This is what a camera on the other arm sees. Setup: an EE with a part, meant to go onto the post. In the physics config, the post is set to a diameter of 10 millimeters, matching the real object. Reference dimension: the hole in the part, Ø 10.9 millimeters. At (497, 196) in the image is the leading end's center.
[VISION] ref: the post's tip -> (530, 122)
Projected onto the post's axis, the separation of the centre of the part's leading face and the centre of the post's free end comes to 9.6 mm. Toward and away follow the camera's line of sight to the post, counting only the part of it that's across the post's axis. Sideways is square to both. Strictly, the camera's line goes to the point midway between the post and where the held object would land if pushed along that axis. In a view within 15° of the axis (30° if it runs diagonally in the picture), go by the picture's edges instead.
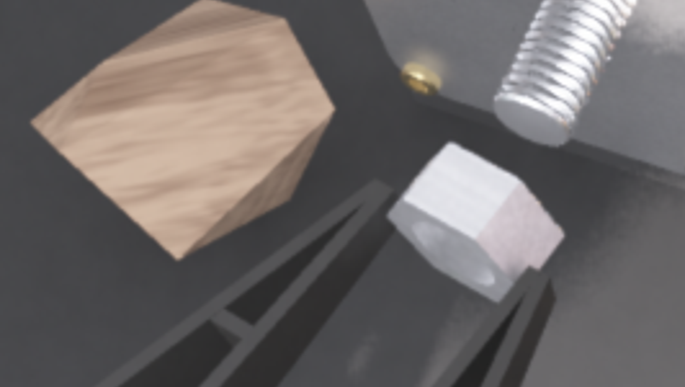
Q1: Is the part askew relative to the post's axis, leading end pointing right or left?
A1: Right
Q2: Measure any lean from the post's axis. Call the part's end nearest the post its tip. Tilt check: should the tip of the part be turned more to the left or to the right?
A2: left
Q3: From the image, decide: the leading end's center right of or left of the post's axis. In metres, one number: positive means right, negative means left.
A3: 0.0004
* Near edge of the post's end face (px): (538, 106)
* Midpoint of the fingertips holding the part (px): (466, 239)
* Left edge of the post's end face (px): (492, 103)
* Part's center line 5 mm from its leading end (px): (471, 229)
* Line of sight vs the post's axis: 66°
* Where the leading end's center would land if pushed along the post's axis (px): (531, 127)
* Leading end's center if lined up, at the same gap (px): (496, 192)
